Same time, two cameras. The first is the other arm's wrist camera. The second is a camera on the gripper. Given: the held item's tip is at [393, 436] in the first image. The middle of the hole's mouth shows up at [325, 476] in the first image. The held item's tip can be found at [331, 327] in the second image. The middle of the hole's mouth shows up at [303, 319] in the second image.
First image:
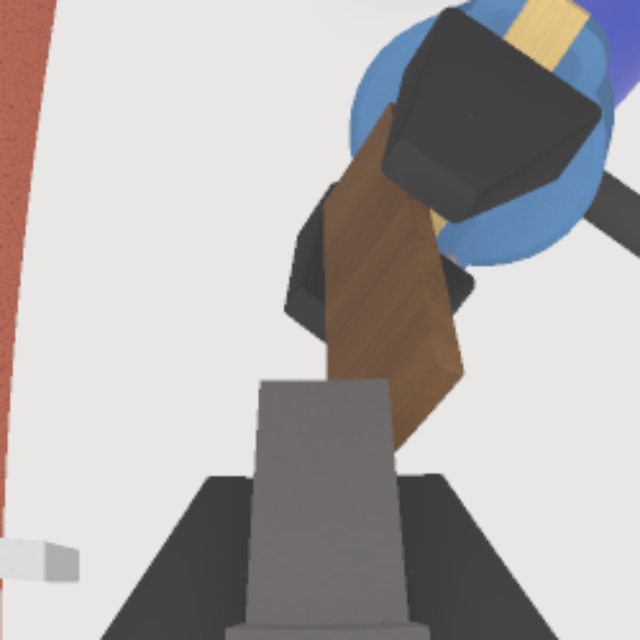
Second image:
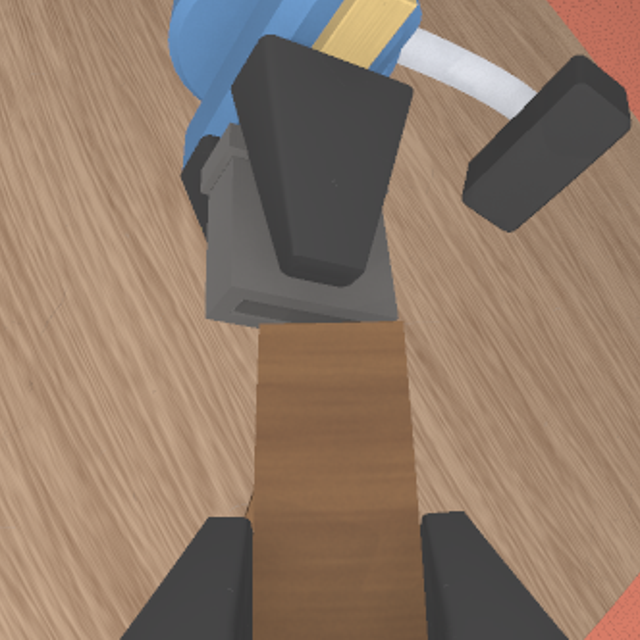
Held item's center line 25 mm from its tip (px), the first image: [381, 315]
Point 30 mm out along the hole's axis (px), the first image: [323, 316]
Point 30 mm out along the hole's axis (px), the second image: [313, 466]
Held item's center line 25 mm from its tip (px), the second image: [334, 456]
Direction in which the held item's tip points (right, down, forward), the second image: [-0.03, -0.76, 0.65]
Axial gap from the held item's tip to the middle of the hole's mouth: 0.0057 m
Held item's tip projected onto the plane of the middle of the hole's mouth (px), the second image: [329, 300]
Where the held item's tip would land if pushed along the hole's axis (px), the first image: [396, 470]

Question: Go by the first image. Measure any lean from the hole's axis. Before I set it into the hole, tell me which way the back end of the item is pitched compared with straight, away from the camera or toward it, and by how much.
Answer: Away from the camera by 4°

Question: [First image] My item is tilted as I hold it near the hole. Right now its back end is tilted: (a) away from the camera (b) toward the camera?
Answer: a

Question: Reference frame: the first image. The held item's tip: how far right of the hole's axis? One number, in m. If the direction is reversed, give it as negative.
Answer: +0.0088

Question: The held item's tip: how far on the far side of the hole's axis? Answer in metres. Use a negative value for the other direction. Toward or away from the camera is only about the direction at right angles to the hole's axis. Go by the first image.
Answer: -0.0005

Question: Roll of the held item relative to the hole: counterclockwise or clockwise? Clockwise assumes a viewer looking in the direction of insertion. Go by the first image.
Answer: Counterclockwise

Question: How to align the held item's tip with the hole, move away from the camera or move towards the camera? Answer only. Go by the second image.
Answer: Away

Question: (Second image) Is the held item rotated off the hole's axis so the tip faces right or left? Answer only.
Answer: Right

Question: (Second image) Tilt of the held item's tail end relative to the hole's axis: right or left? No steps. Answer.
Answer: Left
